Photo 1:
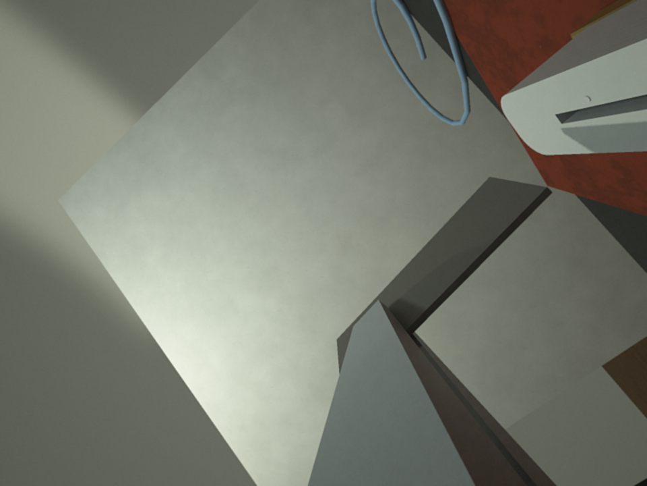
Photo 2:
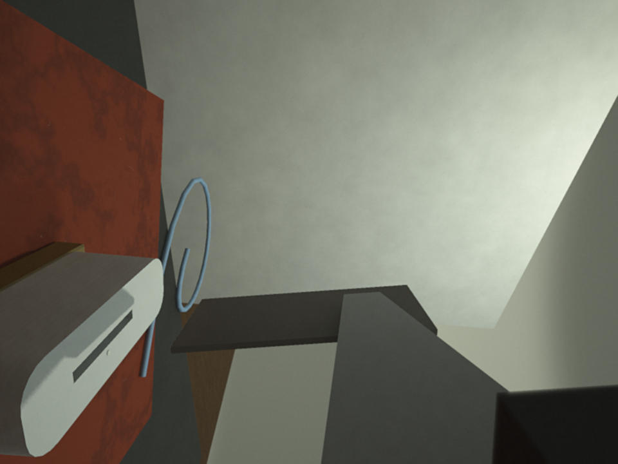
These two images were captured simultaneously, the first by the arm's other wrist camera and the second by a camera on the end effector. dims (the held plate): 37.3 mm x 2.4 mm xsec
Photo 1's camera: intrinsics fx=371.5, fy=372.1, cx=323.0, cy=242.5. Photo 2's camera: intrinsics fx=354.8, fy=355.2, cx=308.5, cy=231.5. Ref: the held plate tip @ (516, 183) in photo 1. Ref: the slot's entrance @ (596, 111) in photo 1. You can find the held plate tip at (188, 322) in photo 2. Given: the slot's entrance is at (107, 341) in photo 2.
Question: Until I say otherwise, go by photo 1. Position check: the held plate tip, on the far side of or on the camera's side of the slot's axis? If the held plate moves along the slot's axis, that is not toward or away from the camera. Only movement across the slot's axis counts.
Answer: Far side
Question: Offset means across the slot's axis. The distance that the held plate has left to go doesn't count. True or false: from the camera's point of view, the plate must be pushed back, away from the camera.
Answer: False
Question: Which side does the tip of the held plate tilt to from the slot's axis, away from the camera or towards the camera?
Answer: Towards
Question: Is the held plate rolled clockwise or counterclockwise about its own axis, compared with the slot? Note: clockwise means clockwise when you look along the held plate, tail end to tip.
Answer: Clockwise
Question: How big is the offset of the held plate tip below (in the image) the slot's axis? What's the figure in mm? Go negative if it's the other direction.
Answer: 2.3
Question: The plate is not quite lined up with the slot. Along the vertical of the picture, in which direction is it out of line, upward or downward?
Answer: Downward
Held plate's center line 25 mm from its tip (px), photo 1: (462, 239)
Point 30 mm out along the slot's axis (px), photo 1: (512, 177)
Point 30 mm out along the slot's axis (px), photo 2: (189, 347)
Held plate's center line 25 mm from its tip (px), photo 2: (252, 318)
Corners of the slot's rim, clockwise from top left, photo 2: (132, 309), (132, 317), (73, 383), (72, 372)
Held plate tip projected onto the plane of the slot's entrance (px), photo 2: (117, 316)
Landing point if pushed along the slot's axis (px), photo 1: (587, 128)
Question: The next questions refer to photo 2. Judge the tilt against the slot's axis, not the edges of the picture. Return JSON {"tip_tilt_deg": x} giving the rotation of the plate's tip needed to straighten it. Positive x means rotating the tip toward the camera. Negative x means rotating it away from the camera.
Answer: {"tip_tilt_deg": 5}
